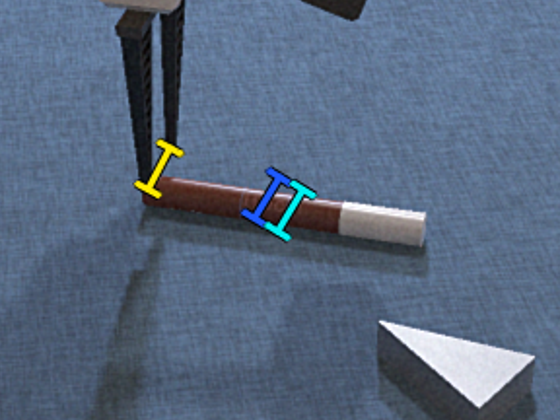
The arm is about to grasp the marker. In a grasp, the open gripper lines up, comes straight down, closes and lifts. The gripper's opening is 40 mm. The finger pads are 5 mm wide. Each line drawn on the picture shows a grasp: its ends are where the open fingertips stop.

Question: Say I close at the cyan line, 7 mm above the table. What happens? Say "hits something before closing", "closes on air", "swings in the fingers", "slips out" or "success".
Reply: success
